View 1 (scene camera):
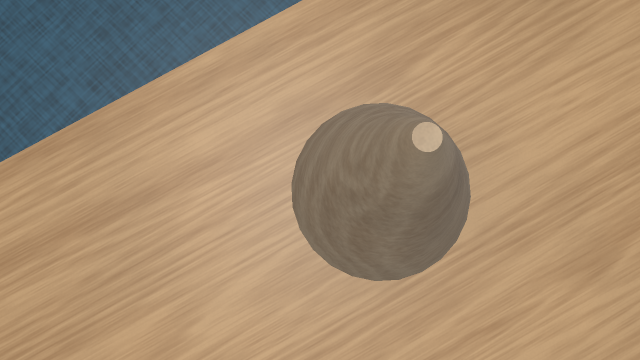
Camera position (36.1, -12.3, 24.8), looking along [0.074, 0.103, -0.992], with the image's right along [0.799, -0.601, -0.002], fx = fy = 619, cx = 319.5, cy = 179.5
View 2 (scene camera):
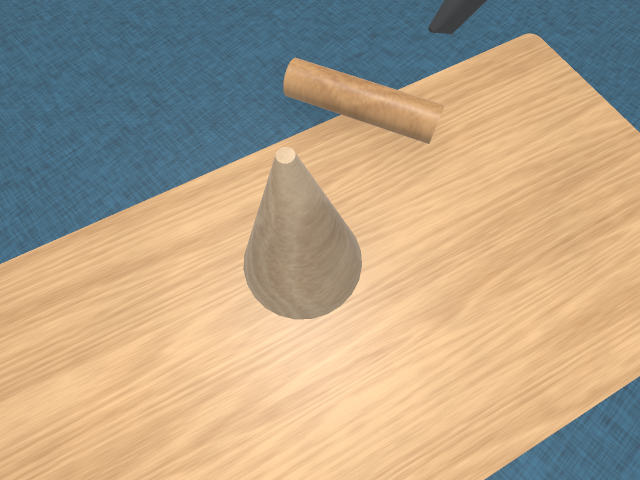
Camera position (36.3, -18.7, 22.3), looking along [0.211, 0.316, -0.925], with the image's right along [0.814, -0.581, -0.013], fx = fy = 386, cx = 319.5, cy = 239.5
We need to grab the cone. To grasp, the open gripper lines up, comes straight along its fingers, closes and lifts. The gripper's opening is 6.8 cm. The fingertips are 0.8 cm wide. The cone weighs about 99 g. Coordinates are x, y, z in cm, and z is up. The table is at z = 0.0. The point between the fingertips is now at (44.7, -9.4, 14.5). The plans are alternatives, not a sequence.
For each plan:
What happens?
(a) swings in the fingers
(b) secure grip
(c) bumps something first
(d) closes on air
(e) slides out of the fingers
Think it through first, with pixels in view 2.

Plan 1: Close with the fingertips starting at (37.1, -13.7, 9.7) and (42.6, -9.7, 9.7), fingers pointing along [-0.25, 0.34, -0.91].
Open fingertips: (259, 256) and (321, 107)
Their height above the table: 9.7 cm
Way in: clear.
The fingers overlap it by 1.2 cm from their tips.
Width at the pads: 1.3 cm
Once gripped, the pads press on it about 20° from head-on.
Weight: about 99 g
Center of mass: (299, 241)
The pads can hold that.
Answer: b

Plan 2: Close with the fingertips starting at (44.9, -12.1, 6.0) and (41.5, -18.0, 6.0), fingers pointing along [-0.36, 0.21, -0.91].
Open fingertips: (390, 169) and (415, 306)
Their height above the table: 6.0 cm
Way in: clear.
Between the pads: nothing. They close 3.4 cm to the side of it.
Answer: d

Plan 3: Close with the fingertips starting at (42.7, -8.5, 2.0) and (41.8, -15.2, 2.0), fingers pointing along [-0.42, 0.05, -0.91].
Open fingertips: (312, 182) and (370, 277)
Their height above the table: 2.0 cm
Way in: clear.
The fingers overlap it by 1.1 cm from their tips.
They meet a corner or a slope.
That's too steep for friction to hold.
Answer: e

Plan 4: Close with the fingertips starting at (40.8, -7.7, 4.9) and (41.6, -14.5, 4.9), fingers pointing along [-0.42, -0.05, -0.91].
Open fingertips: (273, 162) and (364, 250)
Their height above the table: 4.9 cm
Way in: clear.
The fingers overlap it by 1.3 cm from their tips.
They meet a corner or a slope.
That's too steep for friction to hold.
Answer: e

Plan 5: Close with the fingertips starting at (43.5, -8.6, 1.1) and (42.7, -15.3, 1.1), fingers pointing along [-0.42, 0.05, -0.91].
Open fingertips: (324, 184) and (381, 275)
Their height above the table: 1.1 cm
Way in: clear.
The fingers overlap it by 0.3 cm from their tips.
They meet a corner or a slope.
That's too steep for friction to hold.
Answer: e
